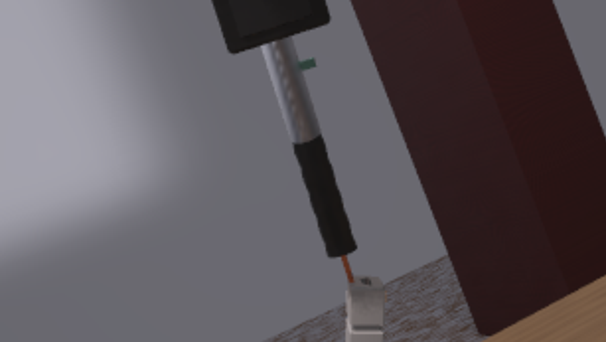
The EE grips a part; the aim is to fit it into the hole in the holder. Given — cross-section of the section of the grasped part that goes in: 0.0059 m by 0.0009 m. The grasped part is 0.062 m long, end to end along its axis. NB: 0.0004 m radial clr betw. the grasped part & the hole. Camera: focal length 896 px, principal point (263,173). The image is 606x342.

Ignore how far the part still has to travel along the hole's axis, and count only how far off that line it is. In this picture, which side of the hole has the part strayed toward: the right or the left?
It has strayed toward the left.

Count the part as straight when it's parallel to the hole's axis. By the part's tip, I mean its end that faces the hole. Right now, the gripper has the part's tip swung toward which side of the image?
Right

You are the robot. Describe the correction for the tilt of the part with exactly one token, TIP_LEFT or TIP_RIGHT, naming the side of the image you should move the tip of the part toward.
TIP_LEFT

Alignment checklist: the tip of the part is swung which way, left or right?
right

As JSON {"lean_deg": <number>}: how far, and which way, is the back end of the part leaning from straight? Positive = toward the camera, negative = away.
{"lean_deg": 10.3}

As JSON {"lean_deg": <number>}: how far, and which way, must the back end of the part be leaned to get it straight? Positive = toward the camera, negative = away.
{"lean_deg": -10.3}
